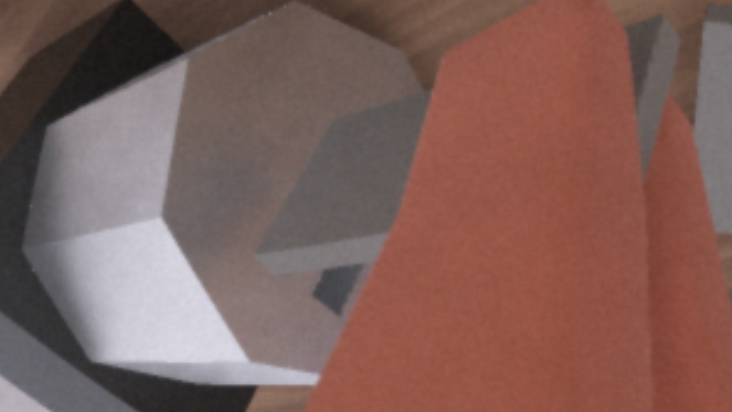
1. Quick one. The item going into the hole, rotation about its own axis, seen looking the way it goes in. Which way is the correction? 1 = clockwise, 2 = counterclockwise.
2

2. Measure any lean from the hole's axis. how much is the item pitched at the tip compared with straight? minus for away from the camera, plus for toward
+3°

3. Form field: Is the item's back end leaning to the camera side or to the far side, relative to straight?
The back end leans 3° to the far side.

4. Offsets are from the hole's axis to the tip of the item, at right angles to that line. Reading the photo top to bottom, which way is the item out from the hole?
Toward the top

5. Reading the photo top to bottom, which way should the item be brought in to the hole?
Toward the bottom

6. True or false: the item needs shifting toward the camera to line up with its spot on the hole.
False

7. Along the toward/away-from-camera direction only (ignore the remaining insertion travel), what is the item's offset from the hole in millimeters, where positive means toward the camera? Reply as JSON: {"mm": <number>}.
{"mm": 15}

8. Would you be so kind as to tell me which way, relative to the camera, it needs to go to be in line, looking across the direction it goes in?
Away from the camera
